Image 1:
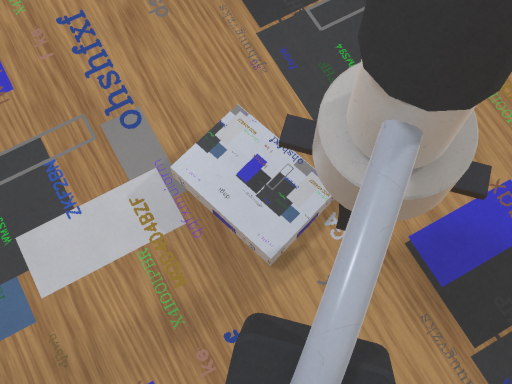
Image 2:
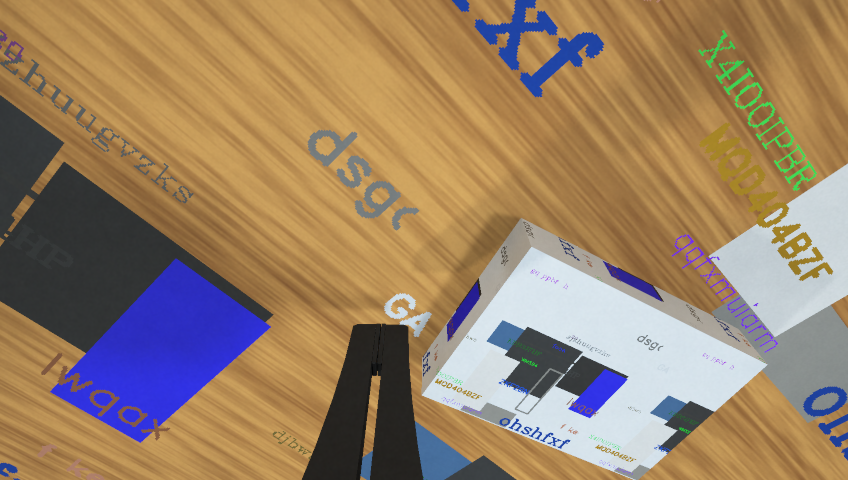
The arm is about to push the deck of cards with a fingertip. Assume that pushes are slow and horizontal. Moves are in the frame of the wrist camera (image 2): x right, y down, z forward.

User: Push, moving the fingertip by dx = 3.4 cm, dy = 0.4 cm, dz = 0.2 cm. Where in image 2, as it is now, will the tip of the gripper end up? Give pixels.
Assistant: [494, 341]

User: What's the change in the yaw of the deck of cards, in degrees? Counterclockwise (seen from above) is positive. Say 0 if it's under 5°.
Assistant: 0
